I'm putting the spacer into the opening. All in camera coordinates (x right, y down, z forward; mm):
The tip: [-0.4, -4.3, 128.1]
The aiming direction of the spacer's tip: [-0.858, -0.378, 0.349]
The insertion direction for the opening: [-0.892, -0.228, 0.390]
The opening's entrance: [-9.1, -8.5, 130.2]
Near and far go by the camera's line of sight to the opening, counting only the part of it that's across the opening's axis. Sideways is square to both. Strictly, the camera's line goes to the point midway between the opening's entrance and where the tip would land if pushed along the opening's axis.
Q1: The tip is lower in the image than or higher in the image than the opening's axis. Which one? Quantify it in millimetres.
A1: 2 mm lower
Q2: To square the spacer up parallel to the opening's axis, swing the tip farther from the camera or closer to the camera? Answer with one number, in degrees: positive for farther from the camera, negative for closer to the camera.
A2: 2
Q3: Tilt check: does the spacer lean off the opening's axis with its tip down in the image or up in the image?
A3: up
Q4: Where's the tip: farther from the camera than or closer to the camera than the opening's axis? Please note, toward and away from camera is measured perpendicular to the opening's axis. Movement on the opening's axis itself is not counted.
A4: farther
